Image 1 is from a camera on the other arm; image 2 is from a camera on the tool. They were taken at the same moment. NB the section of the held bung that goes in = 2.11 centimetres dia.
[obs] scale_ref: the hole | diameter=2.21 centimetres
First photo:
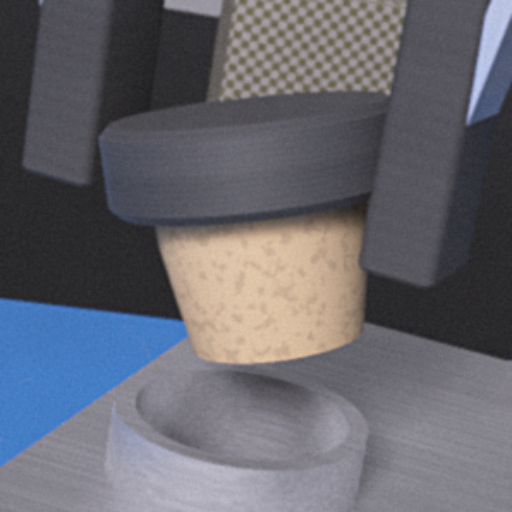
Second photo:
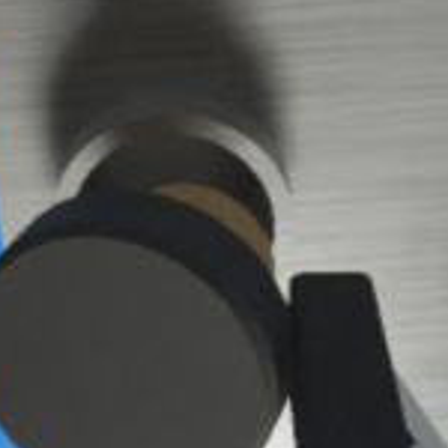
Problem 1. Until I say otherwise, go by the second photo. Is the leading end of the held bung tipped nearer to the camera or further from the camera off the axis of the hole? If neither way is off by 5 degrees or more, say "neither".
neither
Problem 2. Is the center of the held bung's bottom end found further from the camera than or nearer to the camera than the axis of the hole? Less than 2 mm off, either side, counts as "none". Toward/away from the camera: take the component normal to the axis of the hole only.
none
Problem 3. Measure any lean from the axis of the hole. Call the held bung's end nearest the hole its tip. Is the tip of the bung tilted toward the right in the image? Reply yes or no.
yes
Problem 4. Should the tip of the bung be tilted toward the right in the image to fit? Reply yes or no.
no
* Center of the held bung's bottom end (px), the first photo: [279, 338]
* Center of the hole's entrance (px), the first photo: [243, 412]
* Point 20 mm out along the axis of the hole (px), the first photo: [274, 231]
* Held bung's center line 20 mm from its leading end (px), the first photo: [254, 145]
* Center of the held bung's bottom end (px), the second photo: [193, 262]
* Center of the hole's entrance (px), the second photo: [172, 230]
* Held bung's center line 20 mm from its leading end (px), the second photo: [128, 358]
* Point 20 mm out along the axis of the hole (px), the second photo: [170, 318]
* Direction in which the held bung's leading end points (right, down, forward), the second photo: [0.29, -0.51, 0.81]
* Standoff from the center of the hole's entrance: 8.9 mm
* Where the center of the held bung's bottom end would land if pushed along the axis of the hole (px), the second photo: [193, 226]
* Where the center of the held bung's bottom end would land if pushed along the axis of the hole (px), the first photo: [265, 417]
